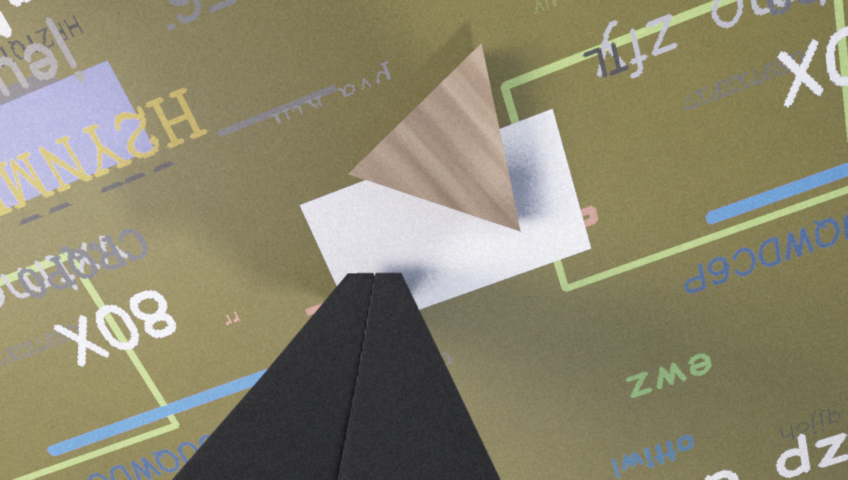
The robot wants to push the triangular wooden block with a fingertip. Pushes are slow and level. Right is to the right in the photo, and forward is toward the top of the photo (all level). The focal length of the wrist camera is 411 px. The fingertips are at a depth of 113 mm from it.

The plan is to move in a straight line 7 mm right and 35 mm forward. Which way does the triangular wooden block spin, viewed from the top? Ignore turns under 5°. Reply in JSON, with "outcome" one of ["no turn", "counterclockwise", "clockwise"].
{"outcome": "clockwise"}
